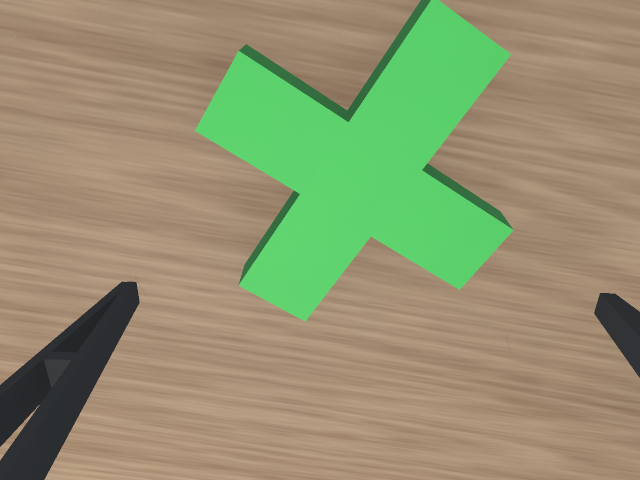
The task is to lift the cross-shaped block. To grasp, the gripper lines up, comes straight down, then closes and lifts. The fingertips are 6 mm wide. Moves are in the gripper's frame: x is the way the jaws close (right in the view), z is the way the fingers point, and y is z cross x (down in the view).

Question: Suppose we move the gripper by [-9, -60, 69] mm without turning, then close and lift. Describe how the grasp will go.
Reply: A finger catches its edge, and pushes it aside.
